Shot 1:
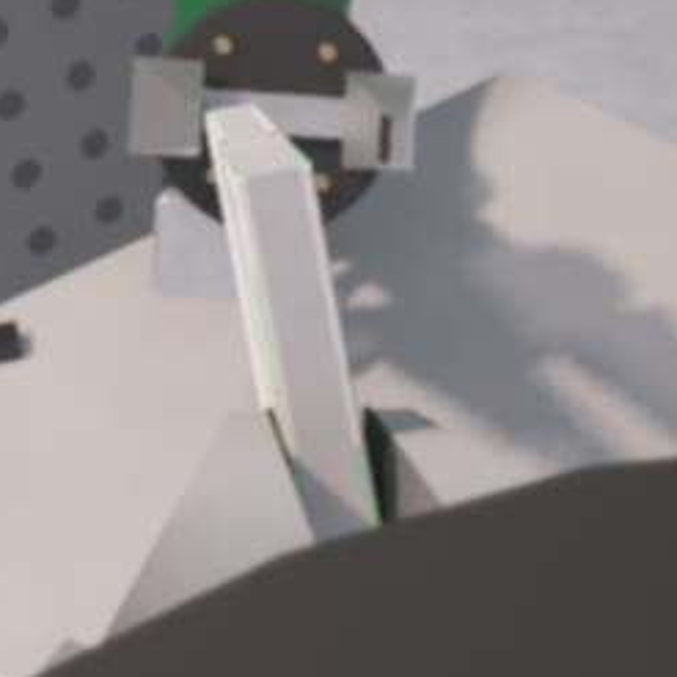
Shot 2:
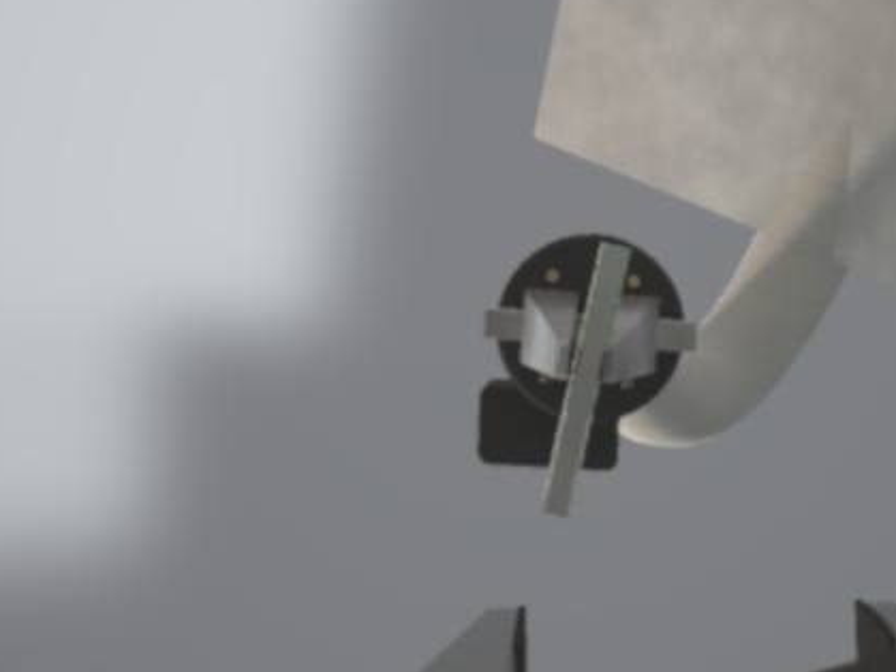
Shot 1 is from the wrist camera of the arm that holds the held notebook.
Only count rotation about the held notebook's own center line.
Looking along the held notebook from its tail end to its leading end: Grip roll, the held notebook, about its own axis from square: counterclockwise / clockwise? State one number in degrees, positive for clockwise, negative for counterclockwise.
-9
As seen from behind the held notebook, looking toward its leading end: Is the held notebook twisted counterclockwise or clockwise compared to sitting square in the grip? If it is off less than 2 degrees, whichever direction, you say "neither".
counterclockwise
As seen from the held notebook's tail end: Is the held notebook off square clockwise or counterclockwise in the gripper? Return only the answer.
counterclockwise
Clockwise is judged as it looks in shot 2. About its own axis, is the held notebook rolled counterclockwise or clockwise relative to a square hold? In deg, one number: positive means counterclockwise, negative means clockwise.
-9
